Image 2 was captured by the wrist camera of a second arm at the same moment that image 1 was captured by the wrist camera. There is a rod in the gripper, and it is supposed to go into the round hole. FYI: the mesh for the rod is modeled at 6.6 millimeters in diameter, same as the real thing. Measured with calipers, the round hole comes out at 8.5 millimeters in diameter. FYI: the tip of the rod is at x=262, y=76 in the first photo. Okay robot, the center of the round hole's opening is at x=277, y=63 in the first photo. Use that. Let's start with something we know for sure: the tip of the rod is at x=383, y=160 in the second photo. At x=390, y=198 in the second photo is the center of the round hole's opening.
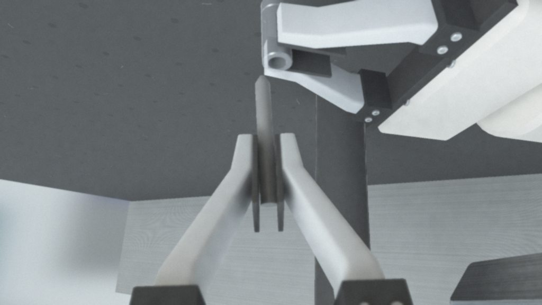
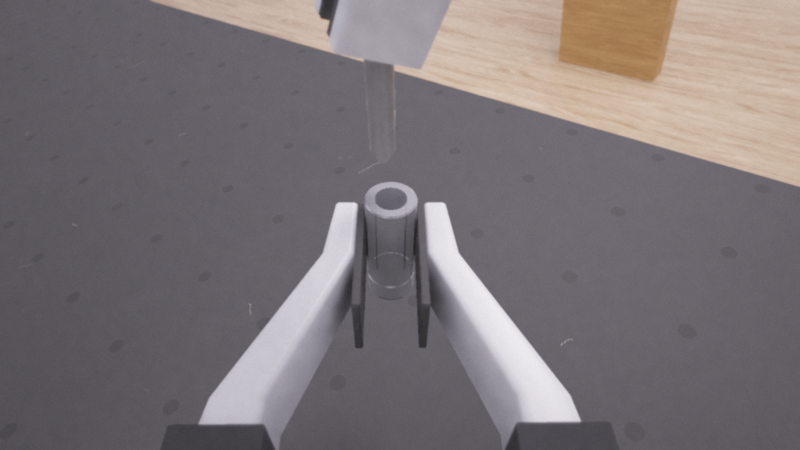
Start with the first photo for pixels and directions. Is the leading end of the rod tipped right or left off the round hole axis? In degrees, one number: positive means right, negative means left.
-2
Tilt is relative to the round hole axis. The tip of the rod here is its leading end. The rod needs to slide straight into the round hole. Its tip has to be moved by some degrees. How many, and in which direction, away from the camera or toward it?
2 degrees, away from the camera.
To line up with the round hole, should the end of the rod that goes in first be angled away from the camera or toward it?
away
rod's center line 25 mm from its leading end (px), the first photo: x=264, y=127
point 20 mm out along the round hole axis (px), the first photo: x=278, y=100
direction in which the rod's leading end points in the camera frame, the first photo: [-0.06, -0.92, 0.39]
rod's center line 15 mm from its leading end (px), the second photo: x=381, y=111
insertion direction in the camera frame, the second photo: [-0.01, 0.69, 0.72]
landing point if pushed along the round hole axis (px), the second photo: x=383, y=181
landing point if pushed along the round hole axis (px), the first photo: x=261, y=63
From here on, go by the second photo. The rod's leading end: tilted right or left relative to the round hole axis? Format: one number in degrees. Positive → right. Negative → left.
1
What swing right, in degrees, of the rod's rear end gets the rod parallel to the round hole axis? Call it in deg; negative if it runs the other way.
1
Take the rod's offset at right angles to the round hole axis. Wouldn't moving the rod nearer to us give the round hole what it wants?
Yes
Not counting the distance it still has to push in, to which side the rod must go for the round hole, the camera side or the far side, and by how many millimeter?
To the camera side, 6.7 mm.
